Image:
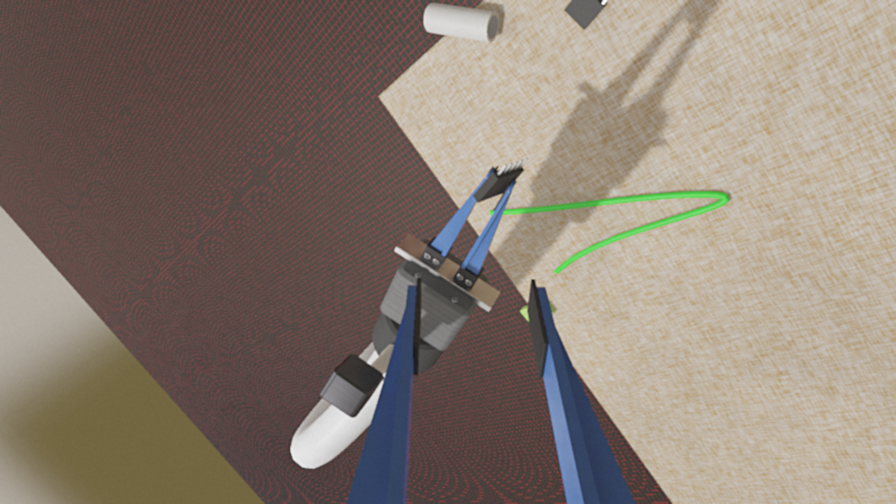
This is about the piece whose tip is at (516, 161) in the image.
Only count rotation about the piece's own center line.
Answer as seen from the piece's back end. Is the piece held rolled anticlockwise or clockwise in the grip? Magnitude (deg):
24° anticlockwise
